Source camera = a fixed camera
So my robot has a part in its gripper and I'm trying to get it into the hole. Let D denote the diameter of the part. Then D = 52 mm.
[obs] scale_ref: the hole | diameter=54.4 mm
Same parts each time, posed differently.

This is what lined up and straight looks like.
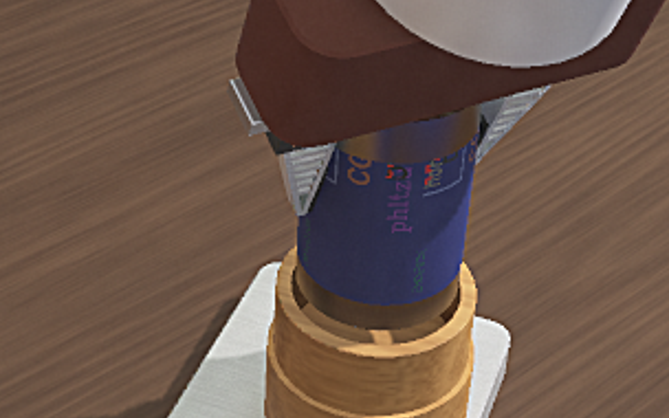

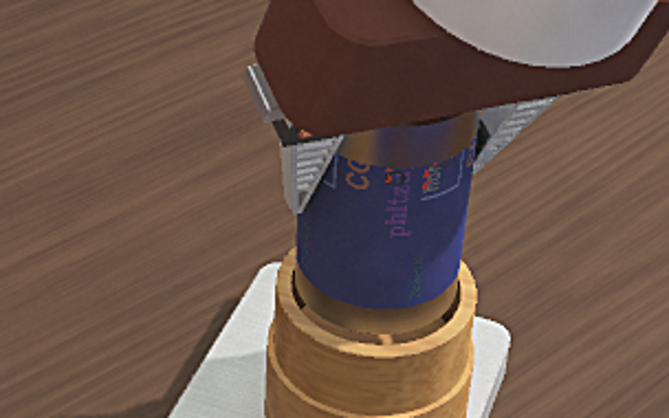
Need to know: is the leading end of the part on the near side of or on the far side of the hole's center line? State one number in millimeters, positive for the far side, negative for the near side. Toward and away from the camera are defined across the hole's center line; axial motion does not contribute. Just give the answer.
0.8
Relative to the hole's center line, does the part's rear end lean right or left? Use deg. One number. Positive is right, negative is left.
0

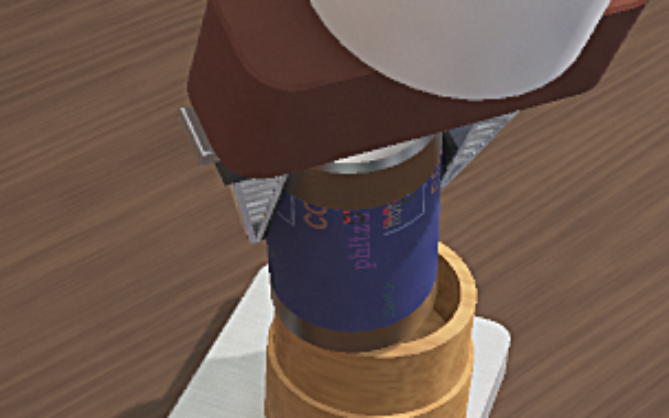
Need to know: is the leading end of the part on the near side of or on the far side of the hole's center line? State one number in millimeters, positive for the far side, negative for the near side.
-7.9
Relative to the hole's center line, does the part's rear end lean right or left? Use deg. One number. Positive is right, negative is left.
-4

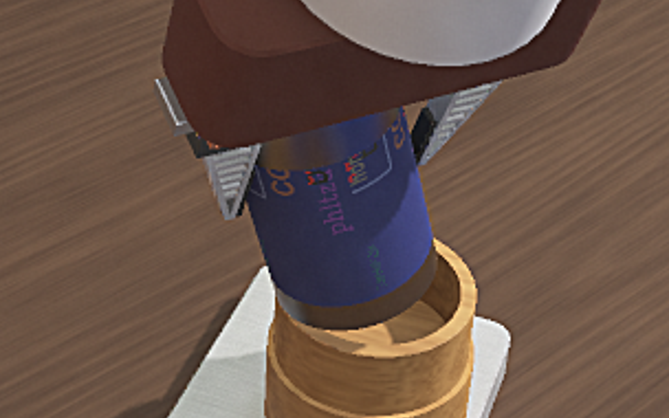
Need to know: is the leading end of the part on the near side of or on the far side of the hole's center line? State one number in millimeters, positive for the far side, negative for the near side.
-4.8
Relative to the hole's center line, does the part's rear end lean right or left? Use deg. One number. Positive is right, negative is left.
-15

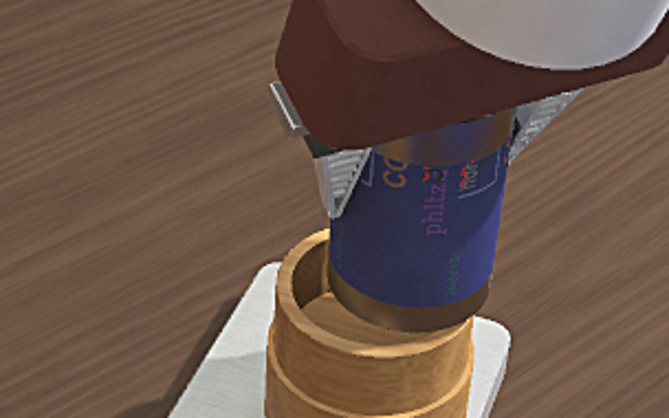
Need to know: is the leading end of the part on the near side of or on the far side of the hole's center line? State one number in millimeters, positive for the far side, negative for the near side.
0.9
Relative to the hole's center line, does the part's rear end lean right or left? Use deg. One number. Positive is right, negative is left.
0

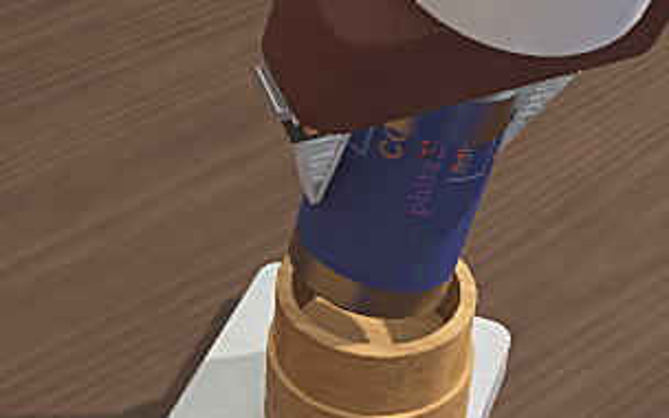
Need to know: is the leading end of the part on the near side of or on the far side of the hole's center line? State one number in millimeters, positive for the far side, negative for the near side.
-1.0
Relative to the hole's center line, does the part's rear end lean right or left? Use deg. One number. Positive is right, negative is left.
11

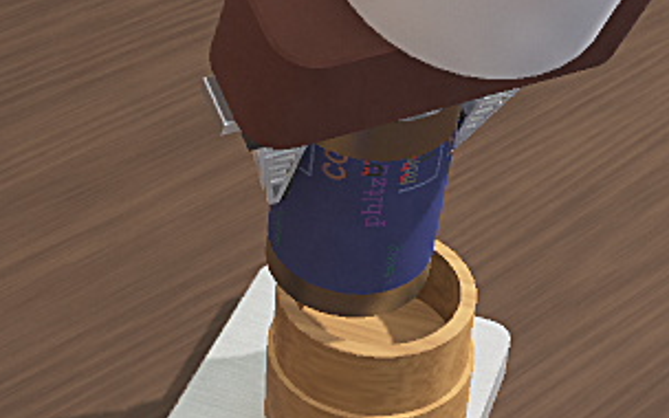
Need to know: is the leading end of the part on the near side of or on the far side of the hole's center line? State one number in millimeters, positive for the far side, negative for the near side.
0.2
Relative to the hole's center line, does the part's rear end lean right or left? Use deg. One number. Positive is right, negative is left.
3

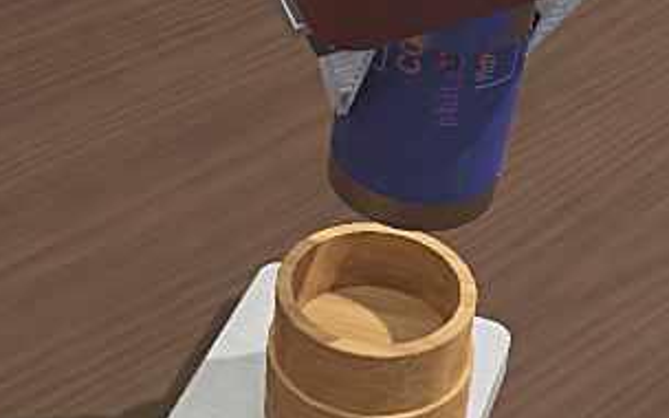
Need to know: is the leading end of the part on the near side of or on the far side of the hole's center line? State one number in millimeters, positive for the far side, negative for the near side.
3.5
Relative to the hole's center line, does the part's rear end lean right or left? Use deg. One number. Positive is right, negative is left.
4
